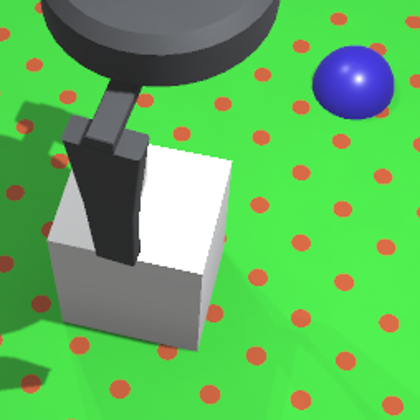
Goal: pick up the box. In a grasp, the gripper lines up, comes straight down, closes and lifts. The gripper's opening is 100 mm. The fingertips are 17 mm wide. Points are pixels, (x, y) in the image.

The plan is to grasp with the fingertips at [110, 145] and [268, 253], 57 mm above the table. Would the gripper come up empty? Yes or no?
Yes
